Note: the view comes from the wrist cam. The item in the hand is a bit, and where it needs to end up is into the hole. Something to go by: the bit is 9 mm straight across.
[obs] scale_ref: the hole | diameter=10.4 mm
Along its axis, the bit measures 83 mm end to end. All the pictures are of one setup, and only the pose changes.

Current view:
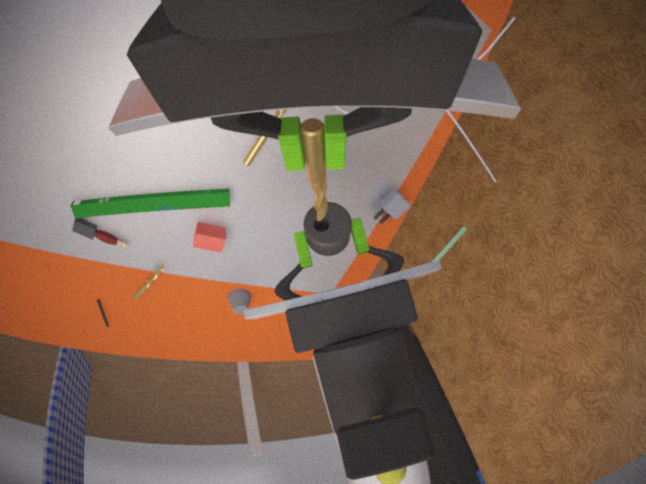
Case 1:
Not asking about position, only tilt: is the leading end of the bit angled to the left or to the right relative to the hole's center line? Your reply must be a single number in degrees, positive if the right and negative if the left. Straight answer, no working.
0
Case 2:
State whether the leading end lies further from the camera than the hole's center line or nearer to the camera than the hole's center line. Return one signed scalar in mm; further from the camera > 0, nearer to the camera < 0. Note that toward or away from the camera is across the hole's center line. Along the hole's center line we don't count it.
0
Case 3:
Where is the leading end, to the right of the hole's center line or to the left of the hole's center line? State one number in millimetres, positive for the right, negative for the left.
0
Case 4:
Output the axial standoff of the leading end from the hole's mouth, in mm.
15 mm

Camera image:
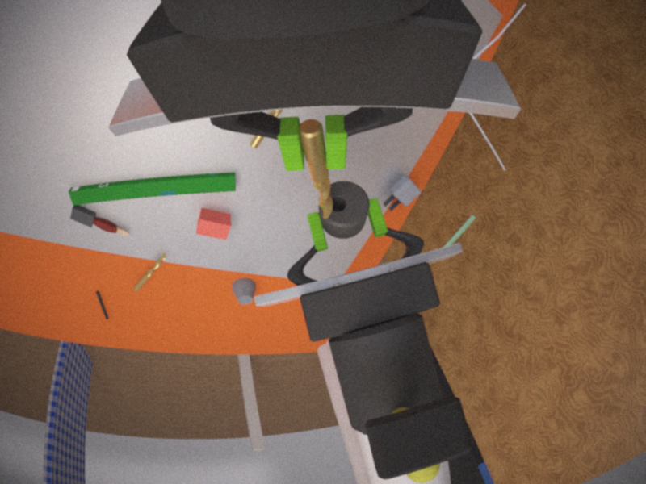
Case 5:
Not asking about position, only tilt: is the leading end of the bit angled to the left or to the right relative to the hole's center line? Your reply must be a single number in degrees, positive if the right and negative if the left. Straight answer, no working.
3
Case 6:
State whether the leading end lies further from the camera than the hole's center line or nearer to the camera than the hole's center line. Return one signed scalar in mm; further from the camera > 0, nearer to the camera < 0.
-6
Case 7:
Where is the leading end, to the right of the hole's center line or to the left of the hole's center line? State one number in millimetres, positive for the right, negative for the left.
-7
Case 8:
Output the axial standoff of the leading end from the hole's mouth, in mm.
0 mm

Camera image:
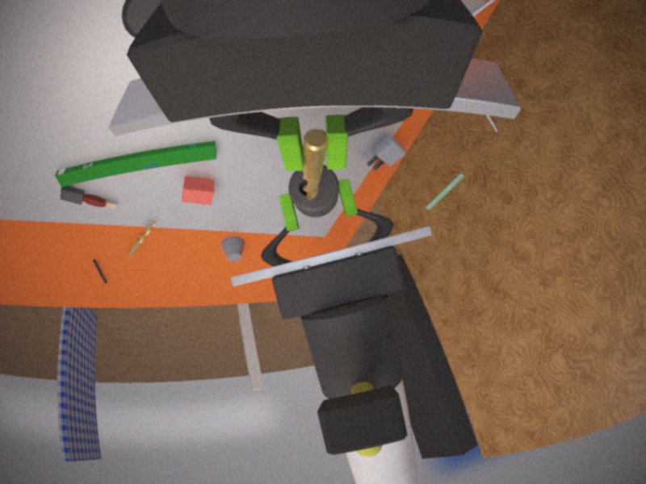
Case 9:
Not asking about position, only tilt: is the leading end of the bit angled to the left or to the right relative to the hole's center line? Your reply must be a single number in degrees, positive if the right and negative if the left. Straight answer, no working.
-5
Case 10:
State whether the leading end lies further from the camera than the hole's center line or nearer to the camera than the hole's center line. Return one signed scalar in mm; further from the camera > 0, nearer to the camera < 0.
-5
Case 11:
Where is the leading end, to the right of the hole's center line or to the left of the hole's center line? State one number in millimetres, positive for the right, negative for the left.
1
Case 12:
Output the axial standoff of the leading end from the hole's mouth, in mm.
0 mm

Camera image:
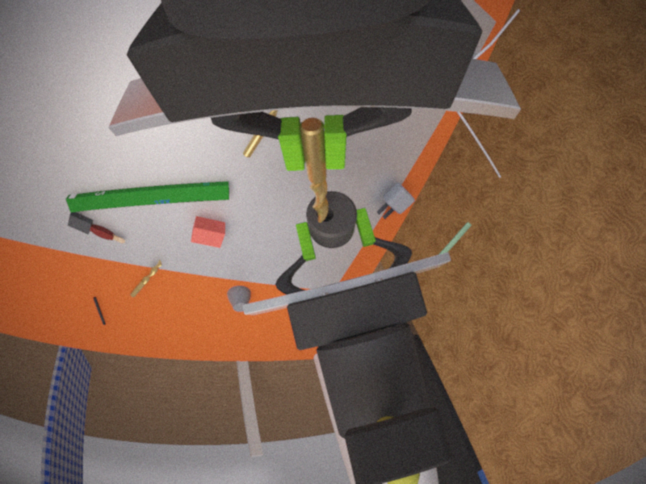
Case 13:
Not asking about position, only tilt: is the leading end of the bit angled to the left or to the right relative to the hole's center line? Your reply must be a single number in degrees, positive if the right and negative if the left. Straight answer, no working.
0
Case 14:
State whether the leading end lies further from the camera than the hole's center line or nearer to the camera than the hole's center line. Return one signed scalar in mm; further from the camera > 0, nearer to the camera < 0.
-3
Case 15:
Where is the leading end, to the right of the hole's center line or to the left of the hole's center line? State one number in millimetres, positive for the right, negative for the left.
-2
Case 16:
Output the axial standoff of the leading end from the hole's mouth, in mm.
4 mm

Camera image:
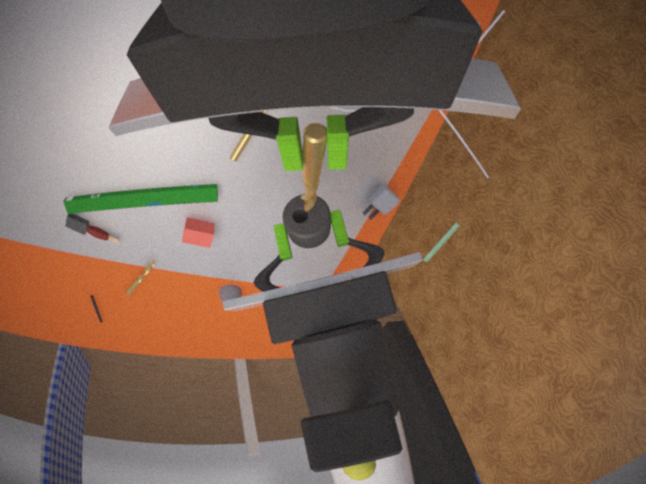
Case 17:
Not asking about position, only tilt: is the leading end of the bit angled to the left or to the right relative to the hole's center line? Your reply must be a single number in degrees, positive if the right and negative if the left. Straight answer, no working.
-5
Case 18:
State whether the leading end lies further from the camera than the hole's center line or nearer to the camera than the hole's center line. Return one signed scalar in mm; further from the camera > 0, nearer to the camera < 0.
0
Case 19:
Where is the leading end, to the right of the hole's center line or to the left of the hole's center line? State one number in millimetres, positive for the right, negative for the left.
6
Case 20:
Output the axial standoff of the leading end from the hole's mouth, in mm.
14 mm

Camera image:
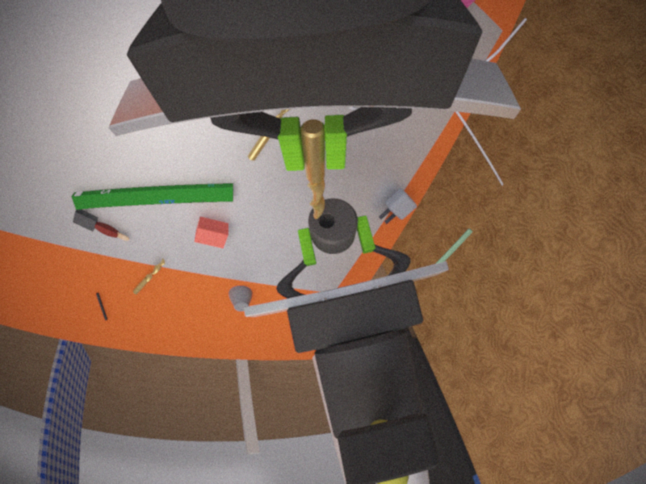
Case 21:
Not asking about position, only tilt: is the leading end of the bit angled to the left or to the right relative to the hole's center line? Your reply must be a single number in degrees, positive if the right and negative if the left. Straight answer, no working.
-1
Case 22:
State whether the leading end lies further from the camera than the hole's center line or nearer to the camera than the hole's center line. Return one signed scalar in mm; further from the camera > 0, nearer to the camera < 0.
2
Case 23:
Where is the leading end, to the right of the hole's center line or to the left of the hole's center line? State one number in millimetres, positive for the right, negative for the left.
-5
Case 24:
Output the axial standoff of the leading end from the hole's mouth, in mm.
10 mm

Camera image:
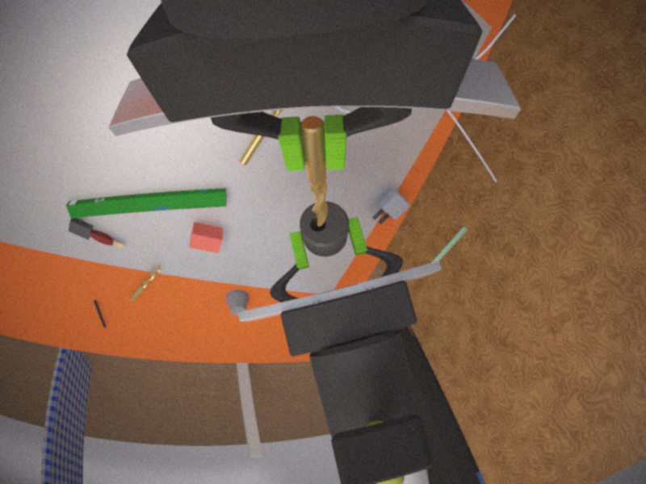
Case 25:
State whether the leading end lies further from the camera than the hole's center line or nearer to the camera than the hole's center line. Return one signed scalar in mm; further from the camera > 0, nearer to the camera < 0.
-2
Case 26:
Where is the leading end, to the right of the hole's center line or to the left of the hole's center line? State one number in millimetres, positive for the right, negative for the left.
2
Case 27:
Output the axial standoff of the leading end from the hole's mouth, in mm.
11 mm

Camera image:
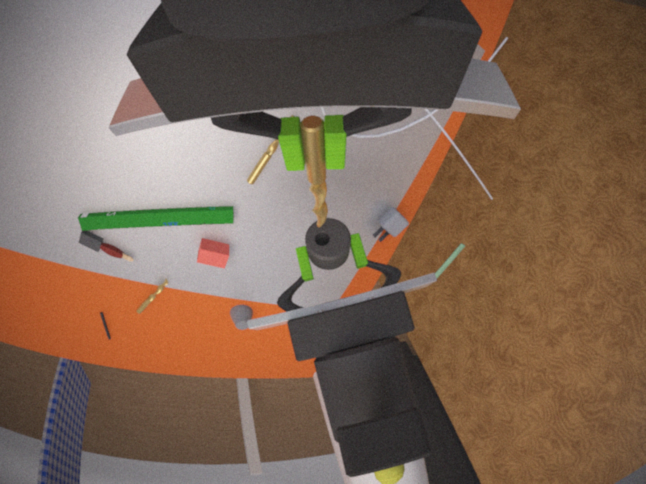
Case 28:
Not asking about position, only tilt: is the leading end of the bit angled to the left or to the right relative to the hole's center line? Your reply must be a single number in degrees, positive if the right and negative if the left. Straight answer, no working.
0
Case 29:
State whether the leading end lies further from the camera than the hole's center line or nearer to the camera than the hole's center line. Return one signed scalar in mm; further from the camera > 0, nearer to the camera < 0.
0
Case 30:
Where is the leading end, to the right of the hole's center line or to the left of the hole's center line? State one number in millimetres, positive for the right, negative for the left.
0
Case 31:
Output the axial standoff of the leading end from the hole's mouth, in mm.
29 mm
